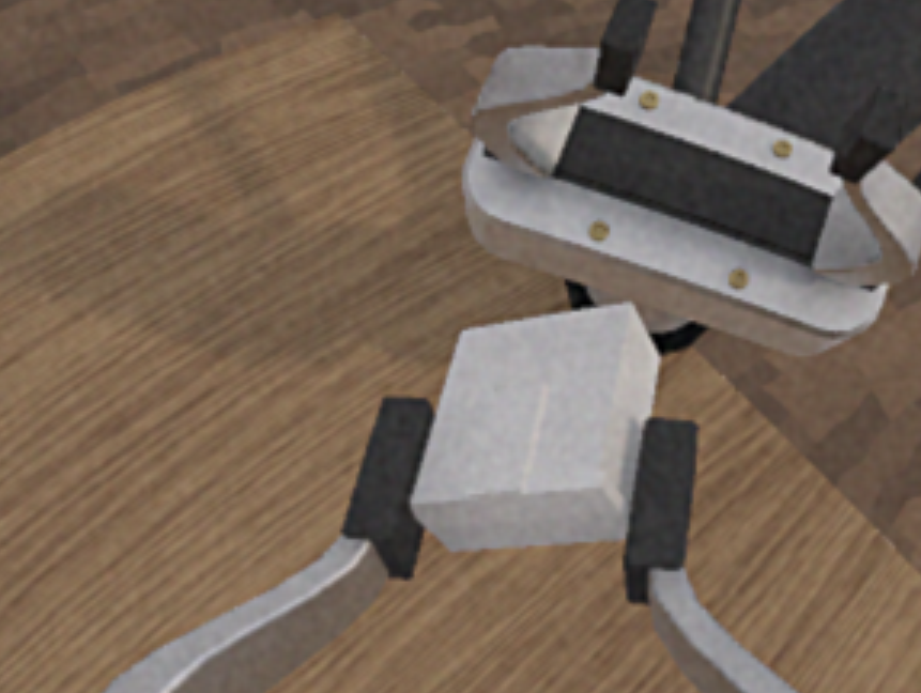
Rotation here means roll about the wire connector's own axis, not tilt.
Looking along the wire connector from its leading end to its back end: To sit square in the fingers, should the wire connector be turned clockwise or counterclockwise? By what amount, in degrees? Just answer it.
counterclockwise, 19°
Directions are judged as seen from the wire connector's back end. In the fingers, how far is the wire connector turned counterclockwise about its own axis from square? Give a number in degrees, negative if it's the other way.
19
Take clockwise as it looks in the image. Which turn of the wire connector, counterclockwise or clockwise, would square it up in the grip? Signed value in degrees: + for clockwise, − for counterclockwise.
19
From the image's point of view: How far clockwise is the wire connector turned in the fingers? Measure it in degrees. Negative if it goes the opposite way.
-19
